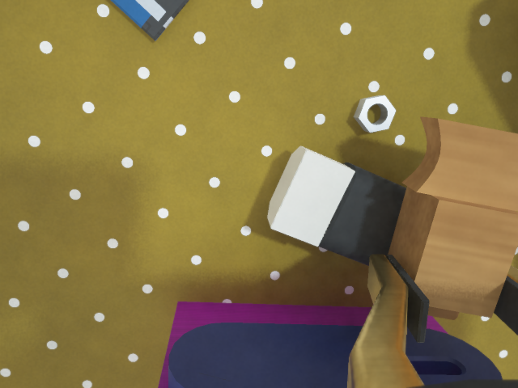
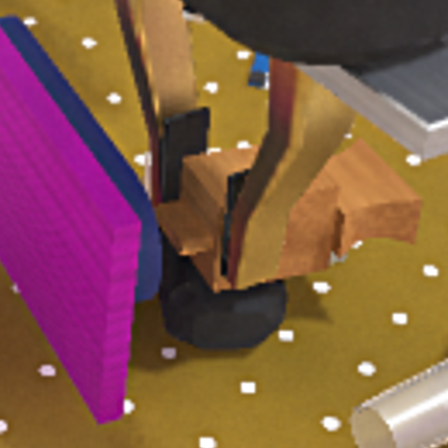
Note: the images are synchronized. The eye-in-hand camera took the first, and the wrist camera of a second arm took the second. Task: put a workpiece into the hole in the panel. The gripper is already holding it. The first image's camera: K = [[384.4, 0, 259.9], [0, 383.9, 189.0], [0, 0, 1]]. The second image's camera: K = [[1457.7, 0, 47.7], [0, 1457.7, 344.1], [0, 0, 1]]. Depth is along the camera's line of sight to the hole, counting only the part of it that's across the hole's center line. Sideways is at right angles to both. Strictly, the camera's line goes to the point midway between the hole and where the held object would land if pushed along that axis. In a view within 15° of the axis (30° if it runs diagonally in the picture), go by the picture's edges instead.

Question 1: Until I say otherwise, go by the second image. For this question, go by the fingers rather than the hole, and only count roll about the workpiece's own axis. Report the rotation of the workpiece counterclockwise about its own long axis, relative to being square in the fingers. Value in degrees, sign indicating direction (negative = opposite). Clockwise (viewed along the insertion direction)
-2
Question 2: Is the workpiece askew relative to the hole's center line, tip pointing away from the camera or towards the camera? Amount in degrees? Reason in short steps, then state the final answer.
Tip at (167, 229)
30 mm back along its center line: (305, 204)
If it were straight, that would be at (299, 195)
The difference has a component of 5.2 px towards the camera
At about 2.37 px/mm, that's 5.2 / 2.37 = 2.2 mm
Its rear end leans asin(2.2 / 30) = 4° that way, so its tip points away from the camera
=> 4° away
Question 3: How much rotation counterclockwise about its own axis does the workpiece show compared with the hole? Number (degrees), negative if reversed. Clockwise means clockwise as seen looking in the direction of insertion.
-7
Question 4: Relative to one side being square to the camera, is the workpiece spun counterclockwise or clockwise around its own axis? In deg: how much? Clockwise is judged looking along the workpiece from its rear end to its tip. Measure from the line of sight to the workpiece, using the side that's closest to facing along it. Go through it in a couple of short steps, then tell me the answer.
Across its tip, its midline runs from (167, 236) to (168, 222)
Square to the camera, that would run from (169, 237) to (166, 221)
So it's rolled about 35° counterclockwise
=> 35° counterclockwise
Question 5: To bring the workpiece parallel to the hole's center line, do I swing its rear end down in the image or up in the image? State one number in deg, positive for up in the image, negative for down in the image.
4
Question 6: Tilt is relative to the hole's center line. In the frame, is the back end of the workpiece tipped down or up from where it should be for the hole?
down
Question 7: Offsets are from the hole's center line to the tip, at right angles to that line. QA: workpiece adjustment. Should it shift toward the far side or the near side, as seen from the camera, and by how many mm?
Near side, 3.9 mm
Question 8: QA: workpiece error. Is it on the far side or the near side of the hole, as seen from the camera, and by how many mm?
Far side, 3.9 mm
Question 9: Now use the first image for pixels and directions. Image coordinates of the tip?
(425, 312)
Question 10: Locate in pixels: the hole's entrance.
(427, 365)
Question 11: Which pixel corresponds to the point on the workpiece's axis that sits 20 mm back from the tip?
(448, 241)
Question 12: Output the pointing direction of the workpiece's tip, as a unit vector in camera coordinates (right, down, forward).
[-0.18, 0.96, 0.23]
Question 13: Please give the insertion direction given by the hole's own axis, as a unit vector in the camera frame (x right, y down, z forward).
[-0.08, 0.97, 0.24]
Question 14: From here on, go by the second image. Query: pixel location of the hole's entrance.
(120, 206)
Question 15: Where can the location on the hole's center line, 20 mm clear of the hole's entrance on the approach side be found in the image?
(212, 183)
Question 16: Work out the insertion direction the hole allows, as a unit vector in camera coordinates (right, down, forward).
[-0.92, 0.25, -0.30]
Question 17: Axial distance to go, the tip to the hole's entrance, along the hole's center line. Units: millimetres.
10.1 mm
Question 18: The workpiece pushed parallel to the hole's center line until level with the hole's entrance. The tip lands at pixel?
(121, 241)
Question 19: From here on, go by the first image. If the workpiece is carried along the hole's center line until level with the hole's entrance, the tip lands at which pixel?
(418, 345)
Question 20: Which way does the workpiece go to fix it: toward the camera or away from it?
Toward the camera, 7.2 mm.
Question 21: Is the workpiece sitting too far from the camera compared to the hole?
Yes
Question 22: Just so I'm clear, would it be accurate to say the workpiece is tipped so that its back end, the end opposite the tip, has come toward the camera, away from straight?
No
